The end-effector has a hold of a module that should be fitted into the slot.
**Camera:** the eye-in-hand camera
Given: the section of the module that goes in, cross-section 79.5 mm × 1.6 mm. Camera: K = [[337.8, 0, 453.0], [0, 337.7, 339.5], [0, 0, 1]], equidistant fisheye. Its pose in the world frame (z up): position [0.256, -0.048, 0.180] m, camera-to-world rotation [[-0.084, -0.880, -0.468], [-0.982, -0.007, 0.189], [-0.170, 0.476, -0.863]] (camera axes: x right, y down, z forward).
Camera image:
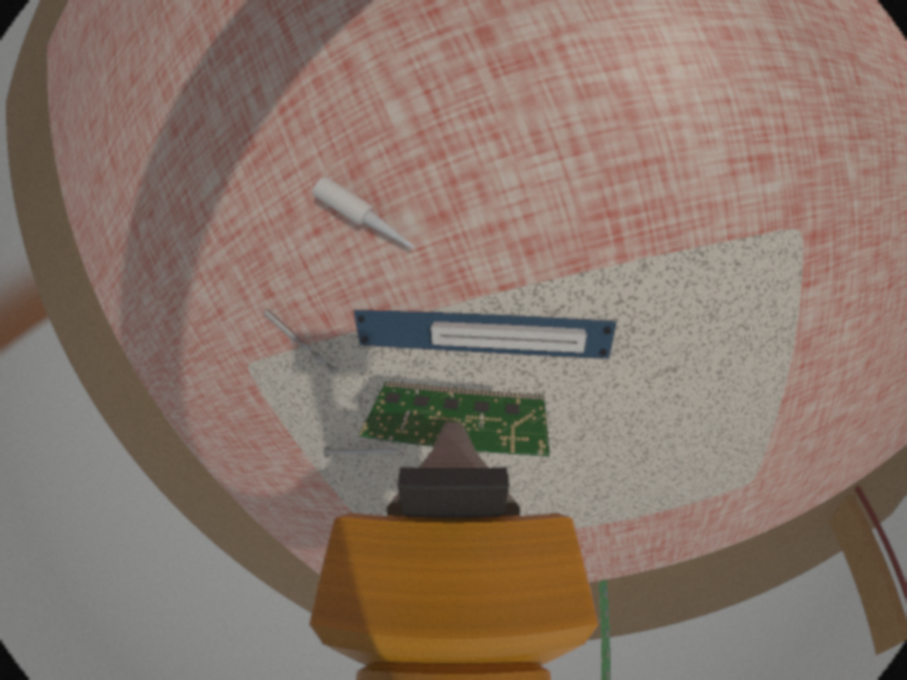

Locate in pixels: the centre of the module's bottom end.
(463, 389)
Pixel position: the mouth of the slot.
(508, 339)
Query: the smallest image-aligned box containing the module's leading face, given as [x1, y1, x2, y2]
[388, 381, 540, 396]
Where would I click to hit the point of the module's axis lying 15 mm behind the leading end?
(459, 409)
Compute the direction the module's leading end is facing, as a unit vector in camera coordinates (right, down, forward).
[0.14, -0.50, 0.85]
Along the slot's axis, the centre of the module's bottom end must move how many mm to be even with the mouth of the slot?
40.1 mm
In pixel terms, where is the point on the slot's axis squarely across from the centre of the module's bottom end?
(505, 380)
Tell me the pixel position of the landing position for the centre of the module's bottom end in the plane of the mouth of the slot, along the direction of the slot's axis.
(473, 348)
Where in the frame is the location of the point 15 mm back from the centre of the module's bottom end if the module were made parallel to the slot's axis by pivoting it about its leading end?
(458, 409)
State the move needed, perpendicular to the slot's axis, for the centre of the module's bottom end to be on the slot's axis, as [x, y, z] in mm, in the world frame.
[6.1, -20.8, 0.0]
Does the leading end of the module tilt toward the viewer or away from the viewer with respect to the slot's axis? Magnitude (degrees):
toward, 2°
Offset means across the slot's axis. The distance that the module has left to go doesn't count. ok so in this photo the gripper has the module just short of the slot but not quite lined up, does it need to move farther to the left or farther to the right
farther to the right
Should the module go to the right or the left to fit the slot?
It should go to the right.
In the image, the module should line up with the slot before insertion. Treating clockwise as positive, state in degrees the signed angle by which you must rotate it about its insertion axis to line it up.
-2°
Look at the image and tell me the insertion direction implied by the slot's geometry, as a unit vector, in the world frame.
[0.00, 0.00, -1.00]
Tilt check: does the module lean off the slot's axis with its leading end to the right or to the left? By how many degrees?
left, 2°
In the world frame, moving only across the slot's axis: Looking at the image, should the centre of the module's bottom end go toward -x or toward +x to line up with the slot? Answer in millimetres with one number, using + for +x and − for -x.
6.1
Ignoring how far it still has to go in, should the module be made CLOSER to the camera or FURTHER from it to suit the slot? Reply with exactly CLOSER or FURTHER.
CLOSER
